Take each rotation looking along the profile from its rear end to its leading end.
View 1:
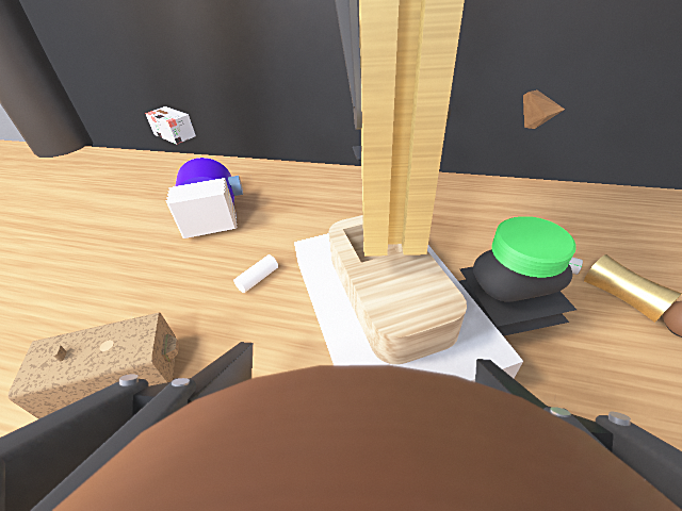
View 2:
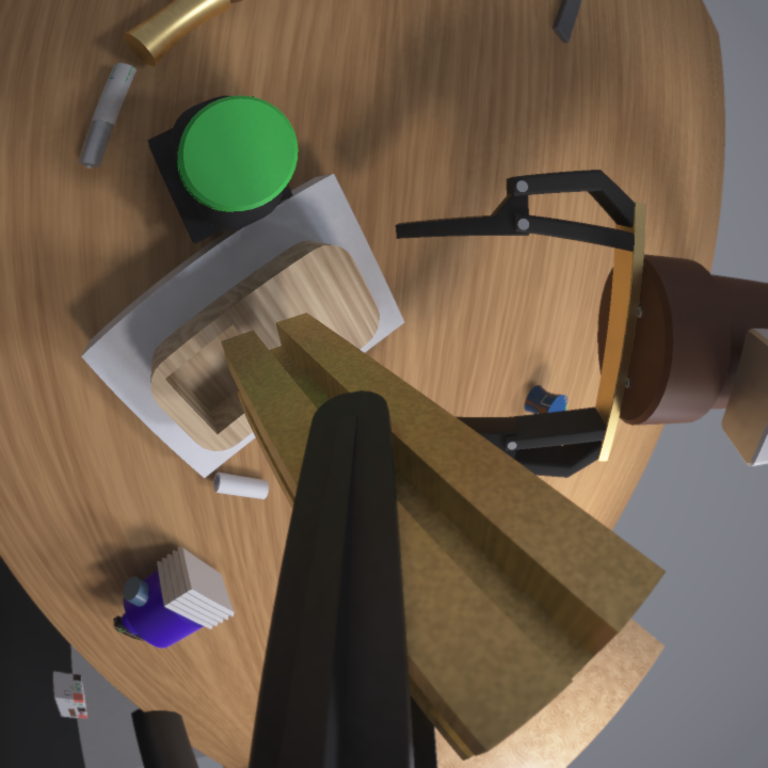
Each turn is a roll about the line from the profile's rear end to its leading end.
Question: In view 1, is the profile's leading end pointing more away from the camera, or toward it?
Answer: Away
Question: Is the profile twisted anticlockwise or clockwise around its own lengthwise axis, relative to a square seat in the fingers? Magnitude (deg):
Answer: 5.3 degrees clockwise
